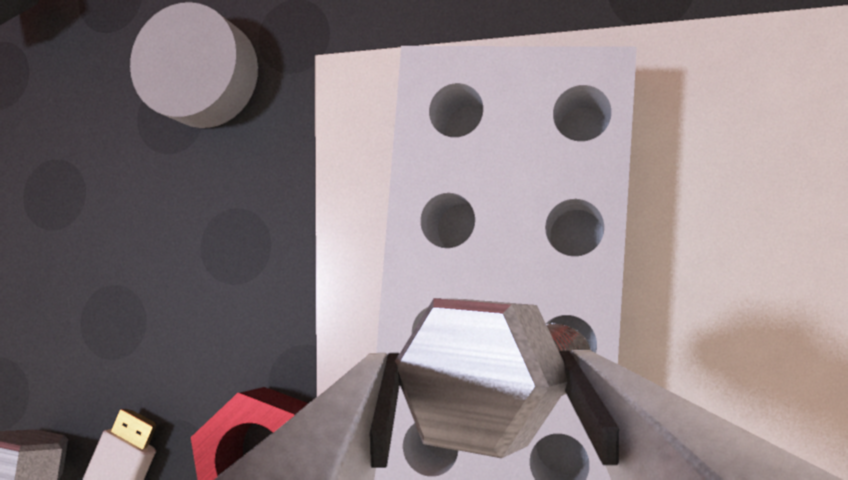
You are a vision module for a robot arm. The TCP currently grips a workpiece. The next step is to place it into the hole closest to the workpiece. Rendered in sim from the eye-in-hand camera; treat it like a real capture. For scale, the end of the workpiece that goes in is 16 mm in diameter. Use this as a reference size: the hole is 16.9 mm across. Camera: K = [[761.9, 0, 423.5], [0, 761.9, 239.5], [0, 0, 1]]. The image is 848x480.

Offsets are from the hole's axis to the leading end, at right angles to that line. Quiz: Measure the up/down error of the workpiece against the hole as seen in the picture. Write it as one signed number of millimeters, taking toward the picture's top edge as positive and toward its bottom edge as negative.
-0.8 mm
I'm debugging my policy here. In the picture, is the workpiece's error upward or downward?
Downward
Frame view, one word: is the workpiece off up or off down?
down
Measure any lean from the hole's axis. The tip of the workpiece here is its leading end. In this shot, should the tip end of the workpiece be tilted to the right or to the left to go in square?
It should be tilted to the left.
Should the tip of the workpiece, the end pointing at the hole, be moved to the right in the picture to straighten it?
No
